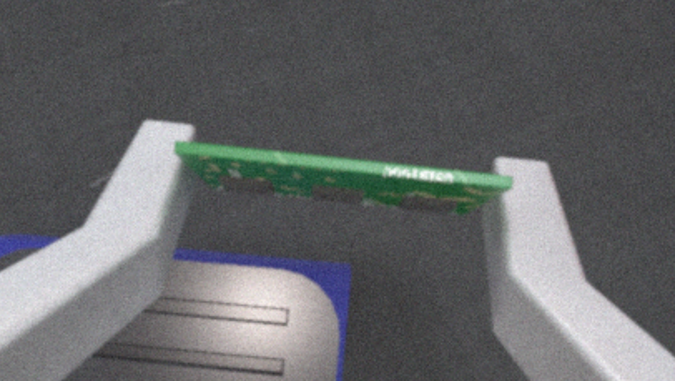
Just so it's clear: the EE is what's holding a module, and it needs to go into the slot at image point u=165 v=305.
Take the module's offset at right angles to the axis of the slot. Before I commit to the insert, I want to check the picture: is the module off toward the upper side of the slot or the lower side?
It's off toward the upper side in the picture.
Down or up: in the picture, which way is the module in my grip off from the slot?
up
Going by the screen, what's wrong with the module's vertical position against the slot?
It's high
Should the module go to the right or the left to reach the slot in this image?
The left
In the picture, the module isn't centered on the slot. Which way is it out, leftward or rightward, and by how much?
Rightward, 31.4 mm
